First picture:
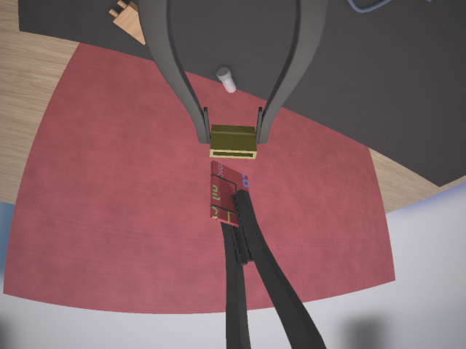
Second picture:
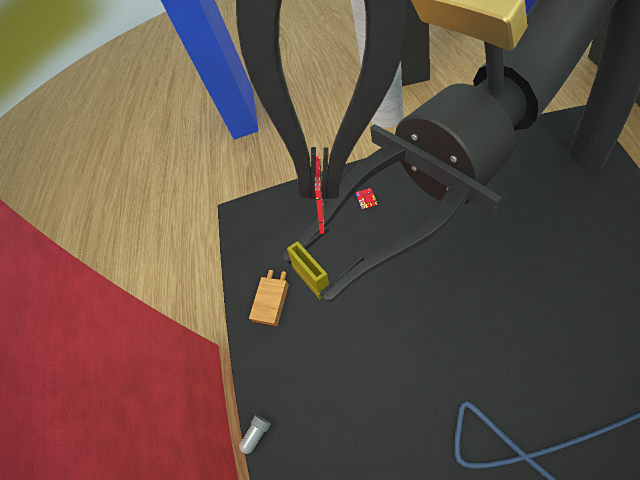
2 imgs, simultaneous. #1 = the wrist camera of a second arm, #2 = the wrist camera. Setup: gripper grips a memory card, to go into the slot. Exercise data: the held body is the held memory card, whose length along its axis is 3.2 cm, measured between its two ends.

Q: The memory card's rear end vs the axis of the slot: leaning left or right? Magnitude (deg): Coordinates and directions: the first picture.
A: 1° right

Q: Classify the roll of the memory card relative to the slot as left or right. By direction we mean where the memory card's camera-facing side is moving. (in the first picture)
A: right

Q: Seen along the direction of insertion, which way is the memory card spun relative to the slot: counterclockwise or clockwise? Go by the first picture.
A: It's spun clockwise.

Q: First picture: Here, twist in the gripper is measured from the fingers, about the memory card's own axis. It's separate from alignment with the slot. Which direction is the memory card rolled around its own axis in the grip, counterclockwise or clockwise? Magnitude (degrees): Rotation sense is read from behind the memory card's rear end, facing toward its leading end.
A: 1° counterclockwise

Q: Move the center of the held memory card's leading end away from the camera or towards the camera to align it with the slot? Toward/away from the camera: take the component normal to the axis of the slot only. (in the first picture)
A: away

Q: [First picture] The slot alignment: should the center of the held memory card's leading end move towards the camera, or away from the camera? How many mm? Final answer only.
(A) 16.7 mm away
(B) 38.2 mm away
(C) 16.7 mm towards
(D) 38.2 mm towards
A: A

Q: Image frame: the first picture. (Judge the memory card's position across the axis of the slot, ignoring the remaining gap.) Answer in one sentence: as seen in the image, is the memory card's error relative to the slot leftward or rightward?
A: Its error is leftward.

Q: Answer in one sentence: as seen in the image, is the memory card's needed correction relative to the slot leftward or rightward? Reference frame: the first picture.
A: Its needed correction is rightward.

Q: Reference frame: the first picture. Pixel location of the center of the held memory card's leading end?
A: (230, 169)

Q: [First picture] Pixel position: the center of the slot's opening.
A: (233, 154)

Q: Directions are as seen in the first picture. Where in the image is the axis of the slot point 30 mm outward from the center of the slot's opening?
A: (233, 195)

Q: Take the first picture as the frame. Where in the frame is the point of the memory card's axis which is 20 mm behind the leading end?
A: (231, 202)

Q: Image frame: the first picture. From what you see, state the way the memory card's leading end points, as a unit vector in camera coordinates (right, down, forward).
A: [-0.04, -0.81, 0.58]

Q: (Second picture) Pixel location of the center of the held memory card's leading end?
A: (321, 216)

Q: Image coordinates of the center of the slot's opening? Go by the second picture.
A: (306, 260)

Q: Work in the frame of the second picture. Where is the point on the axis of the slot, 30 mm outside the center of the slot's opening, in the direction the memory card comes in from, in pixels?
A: (298, 227)

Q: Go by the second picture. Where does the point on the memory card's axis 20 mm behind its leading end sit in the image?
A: (319, 190)

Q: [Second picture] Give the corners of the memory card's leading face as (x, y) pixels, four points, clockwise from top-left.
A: (320, 200), (323, 200), (324, 233), (320, 233)

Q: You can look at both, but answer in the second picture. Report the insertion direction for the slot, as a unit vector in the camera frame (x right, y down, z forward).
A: [0.11, 0.60, 0.79]

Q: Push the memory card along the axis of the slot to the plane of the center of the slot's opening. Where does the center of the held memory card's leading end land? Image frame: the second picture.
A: (325, 242)

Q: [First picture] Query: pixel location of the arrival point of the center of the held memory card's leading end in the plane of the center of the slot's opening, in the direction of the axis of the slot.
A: (230, 136)
